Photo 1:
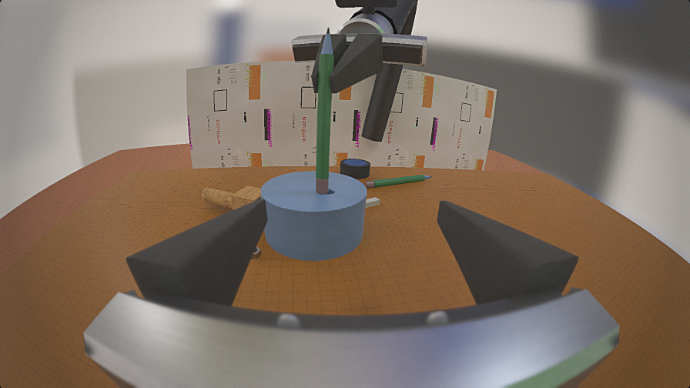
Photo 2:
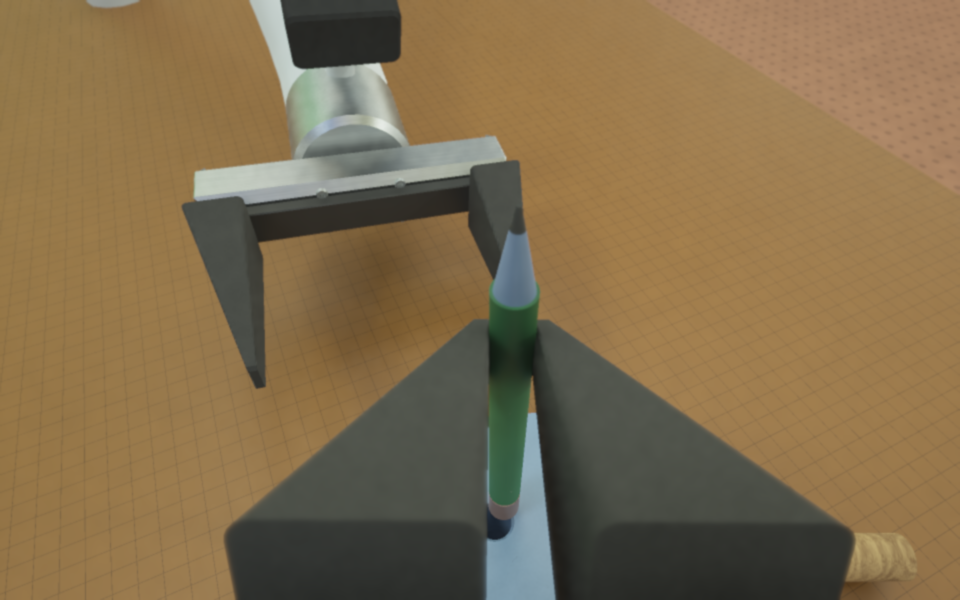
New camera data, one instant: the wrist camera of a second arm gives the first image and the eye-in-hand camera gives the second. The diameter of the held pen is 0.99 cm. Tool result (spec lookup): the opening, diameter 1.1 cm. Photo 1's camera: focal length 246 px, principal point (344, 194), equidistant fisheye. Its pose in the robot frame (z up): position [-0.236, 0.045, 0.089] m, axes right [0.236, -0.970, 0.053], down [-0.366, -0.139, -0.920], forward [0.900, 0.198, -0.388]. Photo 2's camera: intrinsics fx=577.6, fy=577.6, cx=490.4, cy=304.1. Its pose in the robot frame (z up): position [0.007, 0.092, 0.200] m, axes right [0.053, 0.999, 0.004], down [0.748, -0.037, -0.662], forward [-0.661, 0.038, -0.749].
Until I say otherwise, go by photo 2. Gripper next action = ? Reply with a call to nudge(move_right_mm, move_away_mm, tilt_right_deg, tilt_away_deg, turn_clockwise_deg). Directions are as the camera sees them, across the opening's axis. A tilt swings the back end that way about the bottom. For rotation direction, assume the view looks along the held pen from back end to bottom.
nudge(-2.7, -5.1, 0, 0, 0)
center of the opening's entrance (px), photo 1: (327, 191)
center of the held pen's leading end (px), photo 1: (321, 192)
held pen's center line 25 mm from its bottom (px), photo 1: (322, 161)
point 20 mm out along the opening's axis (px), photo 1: (328, 167)
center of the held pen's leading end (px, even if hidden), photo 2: (503, 506)
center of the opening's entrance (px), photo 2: (494, 521)
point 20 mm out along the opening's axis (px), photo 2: (495, 495)
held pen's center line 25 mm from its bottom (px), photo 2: (505, 471)
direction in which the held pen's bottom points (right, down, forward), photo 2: [0.00, 0.66, 0.75]
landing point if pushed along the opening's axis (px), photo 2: (503, 506)
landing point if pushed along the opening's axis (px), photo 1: (321, 192)
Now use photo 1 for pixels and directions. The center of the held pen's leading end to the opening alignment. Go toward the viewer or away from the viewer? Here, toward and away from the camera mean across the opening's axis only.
away
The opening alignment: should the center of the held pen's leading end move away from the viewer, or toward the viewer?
away
